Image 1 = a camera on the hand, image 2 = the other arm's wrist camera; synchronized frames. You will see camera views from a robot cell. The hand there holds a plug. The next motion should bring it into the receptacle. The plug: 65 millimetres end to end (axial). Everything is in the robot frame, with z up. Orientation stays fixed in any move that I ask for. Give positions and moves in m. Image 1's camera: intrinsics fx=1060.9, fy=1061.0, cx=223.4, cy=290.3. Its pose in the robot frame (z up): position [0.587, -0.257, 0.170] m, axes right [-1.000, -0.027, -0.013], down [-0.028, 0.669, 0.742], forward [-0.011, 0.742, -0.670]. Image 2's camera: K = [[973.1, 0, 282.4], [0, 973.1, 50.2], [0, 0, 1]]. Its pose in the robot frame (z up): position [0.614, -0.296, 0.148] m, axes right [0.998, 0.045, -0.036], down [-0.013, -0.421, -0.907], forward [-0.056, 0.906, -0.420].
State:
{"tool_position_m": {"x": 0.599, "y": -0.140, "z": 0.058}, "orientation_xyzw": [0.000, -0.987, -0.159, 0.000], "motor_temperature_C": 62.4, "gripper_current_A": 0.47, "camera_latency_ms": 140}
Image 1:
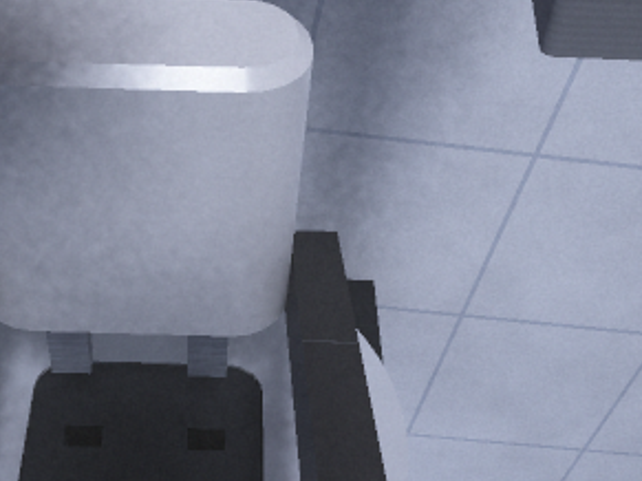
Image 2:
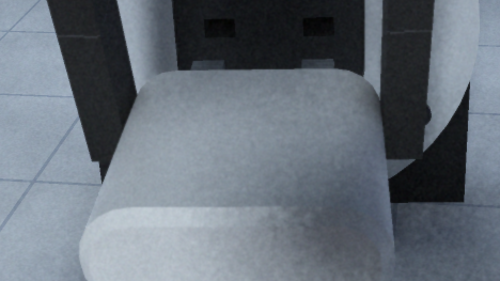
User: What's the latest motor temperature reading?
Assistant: 62.4 C

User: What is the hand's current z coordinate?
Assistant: 0.058 m

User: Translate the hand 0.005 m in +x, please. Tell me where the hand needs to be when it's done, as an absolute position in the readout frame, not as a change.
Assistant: {"x": 0.604, "y": -0.140, "z": 0.058}

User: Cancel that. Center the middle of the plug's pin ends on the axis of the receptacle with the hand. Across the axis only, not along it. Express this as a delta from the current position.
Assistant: {"x": 0.000, "y": 0.000, "z": 0.000}
